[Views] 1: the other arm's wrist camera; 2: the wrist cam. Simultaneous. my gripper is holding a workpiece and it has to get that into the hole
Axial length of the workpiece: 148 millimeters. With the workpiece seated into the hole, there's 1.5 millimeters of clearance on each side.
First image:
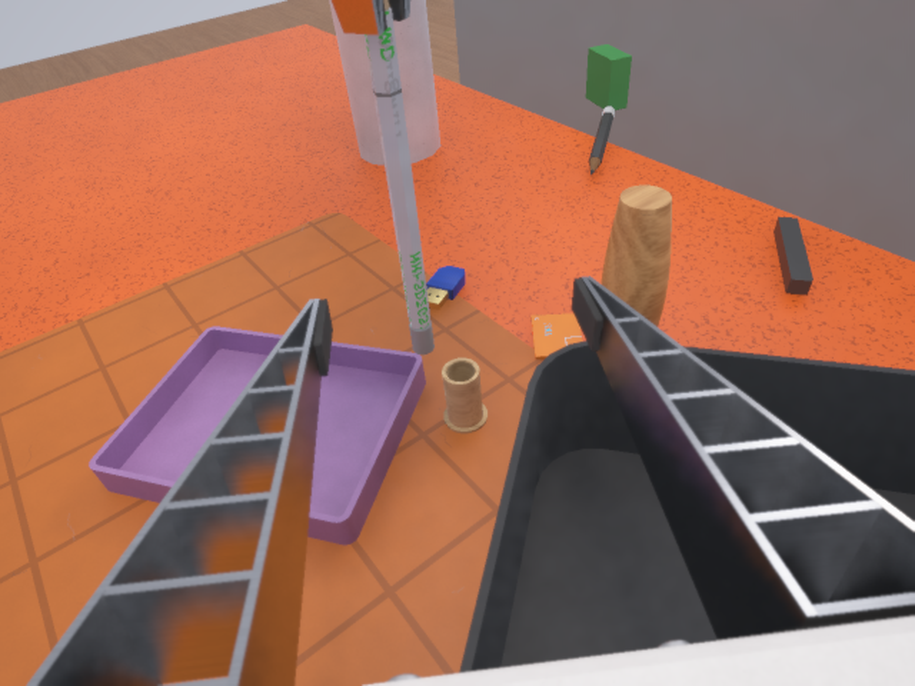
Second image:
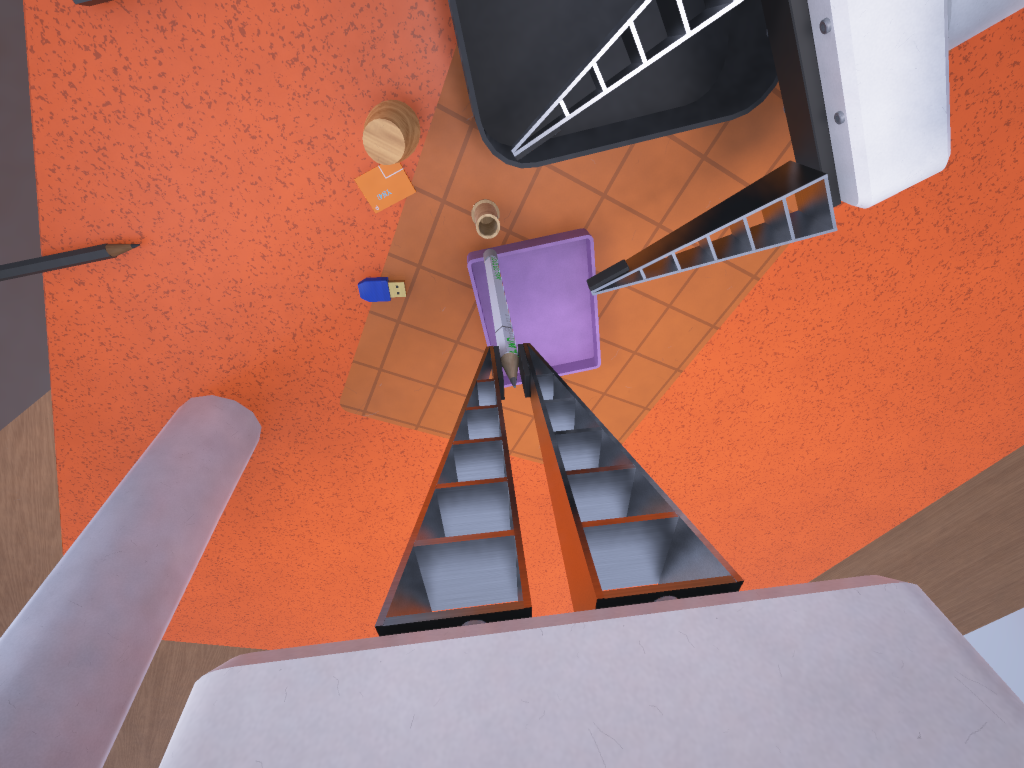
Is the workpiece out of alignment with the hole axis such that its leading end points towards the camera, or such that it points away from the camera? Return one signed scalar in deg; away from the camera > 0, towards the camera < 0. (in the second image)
1
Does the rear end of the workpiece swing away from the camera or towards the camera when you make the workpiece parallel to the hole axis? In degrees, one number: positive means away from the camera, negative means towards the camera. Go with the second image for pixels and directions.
1
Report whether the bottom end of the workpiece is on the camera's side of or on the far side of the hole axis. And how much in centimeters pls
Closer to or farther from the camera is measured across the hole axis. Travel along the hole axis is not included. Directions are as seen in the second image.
far side, 1.63 cm
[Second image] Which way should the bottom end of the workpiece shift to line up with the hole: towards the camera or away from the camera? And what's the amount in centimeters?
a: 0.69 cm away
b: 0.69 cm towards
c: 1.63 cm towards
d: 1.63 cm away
c
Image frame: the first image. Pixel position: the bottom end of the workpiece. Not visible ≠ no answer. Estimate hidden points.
x=423, y=349
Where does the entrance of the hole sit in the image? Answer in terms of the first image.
x=460, y=370
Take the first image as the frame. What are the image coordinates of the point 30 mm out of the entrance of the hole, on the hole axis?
x=454, y=315
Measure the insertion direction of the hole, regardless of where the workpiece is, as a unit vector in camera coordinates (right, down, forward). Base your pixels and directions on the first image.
[0.08, 0.74, 0.66]
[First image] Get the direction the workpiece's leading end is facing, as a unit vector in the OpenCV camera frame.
[0.07, 0.74, 0.67]
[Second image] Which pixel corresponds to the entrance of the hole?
x=488, y=226
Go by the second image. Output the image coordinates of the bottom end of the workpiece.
x=490, y=255
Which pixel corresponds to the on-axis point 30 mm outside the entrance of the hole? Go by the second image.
x=491, y=241
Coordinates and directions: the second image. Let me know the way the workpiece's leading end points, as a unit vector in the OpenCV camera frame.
[-0.10, -0.58, 0.81]
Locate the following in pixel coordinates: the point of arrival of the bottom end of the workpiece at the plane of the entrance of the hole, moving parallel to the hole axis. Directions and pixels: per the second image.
x=489, y=251
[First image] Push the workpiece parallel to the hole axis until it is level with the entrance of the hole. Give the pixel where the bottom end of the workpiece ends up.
x=425, y=361
